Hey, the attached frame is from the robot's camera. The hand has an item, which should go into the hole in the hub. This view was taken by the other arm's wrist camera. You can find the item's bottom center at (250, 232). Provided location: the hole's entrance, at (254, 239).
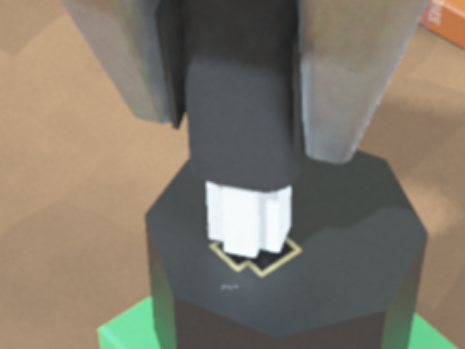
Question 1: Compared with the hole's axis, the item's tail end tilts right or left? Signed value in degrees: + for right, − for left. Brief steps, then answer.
Bottom at (250, 232)
30 mm back along its center line: (247, 81)
If it were straight, that would be at (251, 93)
The difference has a component of 5.1 px left
At about 6.87 px/mm, that's 5.1 / 6.87 = 0.7 mm
Its tail end leans asin(0.7 / 30) = 1° that way, so its bottom points right
Answer: -1
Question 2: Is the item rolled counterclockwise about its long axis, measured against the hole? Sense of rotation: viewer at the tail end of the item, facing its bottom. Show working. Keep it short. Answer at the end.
Across its bottom, its midline runs from (216, 225) to (284, 239)
Matched to the hole, that would run from (227, 214) to (273, 251)
So it's rolled about 33° counterclockwise
Answer: Yes
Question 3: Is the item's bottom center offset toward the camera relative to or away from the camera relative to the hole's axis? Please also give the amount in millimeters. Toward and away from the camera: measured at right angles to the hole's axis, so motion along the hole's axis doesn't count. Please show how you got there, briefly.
Bottom at (250, 232), hole at (254, 239)
Gap along the axis ≈ 0.7 mm
Pushed straight in, it lands at (250, 235)
Its miss has a component of 3.7 px away from the camera
Scale that way ≈ 4.6 px/mm
Offset = 3.7 / 4.6 = 0.8 mm
Answer: Away, 0.8 mm
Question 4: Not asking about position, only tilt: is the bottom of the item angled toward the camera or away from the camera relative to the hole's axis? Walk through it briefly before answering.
If it were straight, the item would be seen about 42° from end-on
It's seen about 47° from end-on
Its tail end leans 47 - 42 = 5° away from the camera, so its bottom points toward the camera
Answer: Toward
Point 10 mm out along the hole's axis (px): (254, 196)
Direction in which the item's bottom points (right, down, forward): [0.03, 0.76, 0.65]
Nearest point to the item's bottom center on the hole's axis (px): (254, 236)
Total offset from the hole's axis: 1.0 mm
